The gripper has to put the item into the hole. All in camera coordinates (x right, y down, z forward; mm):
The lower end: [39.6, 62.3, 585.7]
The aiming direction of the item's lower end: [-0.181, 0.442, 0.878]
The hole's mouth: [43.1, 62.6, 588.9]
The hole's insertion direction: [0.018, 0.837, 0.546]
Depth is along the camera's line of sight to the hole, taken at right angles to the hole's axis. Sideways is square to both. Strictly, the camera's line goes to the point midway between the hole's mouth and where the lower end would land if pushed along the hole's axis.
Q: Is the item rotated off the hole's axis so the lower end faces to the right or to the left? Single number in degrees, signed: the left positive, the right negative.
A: 13
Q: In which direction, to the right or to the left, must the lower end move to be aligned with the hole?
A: right
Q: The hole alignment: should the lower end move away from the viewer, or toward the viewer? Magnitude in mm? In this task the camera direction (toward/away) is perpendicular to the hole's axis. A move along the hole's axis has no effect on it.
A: 2.8 mm away
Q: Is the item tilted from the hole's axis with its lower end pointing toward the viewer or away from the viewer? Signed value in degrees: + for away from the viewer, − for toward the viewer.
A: 29
